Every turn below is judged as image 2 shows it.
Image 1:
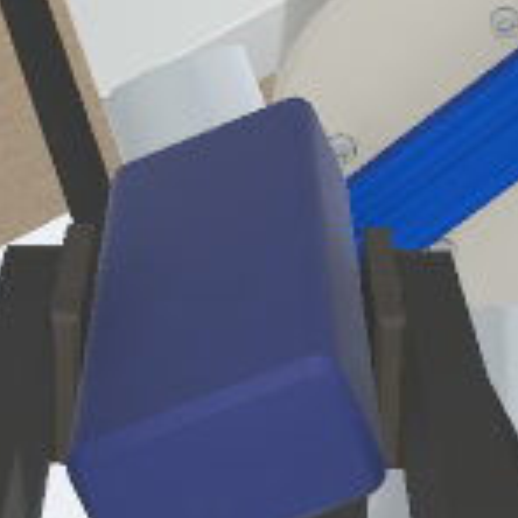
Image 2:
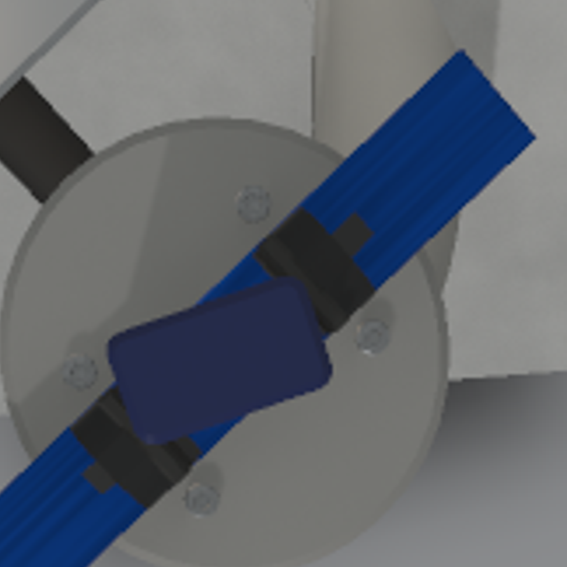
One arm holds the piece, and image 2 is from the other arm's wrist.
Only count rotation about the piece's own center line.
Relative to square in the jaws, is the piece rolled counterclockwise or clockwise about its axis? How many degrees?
clockwise, 24.0°
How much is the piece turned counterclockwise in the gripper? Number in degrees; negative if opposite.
-24.0
